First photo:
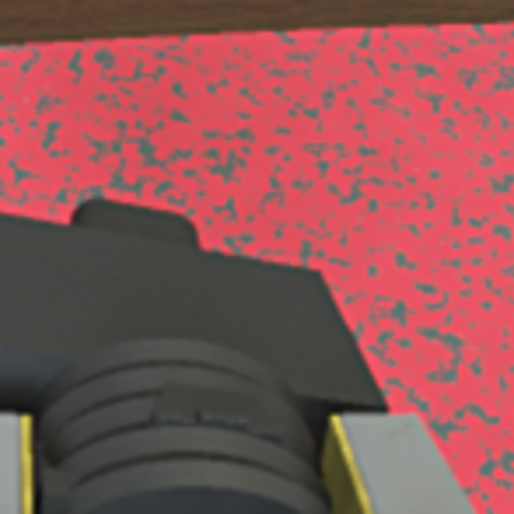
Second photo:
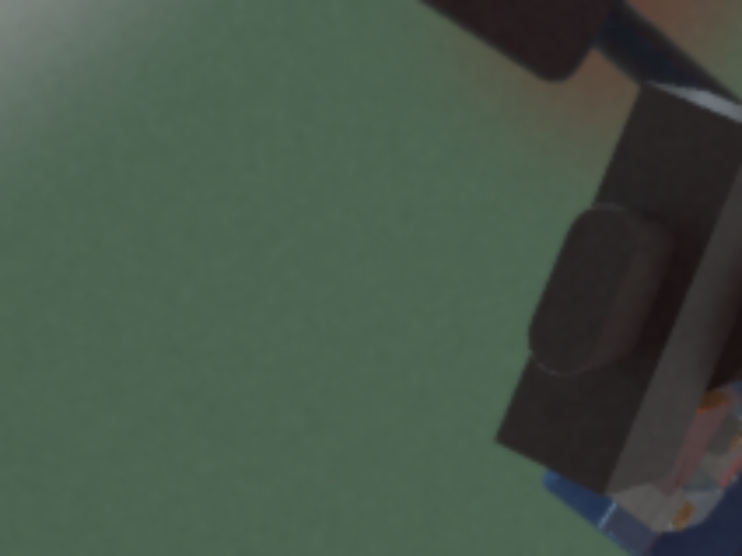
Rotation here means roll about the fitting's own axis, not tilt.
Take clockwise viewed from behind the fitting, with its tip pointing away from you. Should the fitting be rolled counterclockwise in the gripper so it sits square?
Yes
